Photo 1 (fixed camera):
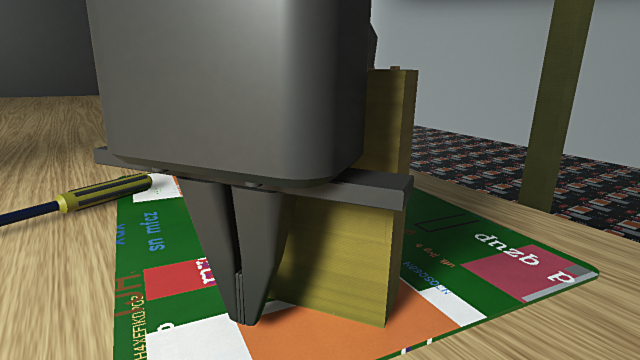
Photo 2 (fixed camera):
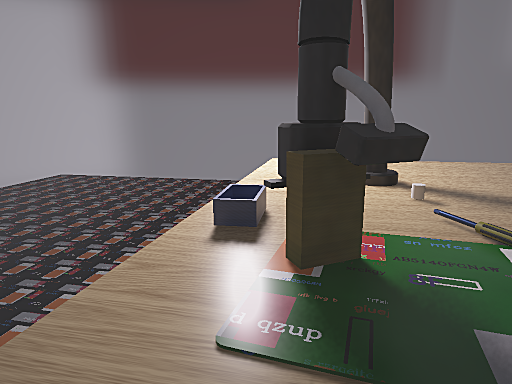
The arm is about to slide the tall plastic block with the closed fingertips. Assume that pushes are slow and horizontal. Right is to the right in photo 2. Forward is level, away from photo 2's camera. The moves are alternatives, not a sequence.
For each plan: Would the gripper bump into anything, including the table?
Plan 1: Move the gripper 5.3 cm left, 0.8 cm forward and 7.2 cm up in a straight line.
No.
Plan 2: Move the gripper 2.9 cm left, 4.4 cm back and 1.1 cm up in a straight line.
Yes.
